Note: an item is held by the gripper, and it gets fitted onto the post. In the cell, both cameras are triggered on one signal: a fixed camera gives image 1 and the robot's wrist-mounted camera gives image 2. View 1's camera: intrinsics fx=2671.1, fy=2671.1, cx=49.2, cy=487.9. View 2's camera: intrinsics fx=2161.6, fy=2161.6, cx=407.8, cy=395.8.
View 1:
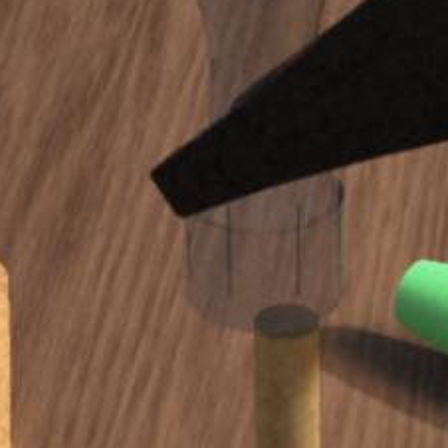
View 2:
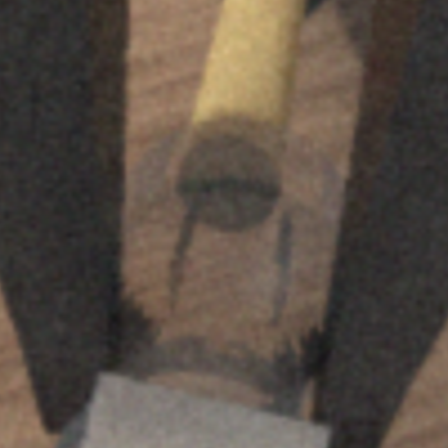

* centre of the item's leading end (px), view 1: (264, 291)
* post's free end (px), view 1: (286, 321)
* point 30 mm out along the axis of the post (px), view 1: (285, 40)
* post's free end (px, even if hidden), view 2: (228, 184)
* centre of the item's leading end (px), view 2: (237, 234)
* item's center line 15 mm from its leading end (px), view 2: (219, 332)
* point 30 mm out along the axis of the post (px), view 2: (187, 389)
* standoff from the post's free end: 3.3 mm
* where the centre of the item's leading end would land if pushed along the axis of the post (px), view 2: (240, 215)
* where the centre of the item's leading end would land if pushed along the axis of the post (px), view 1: (264, 320)
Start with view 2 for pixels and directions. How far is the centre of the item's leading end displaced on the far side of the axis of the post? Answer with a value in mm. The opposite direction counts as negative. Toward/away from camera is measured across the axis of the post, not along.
1.8
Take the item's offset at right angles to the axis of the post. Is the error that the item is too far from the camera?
Yes
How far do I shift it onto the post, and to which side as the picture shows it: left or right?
1.1 mm to the left
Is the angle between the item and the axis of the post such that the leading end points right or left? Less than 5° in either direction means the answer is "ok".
ok
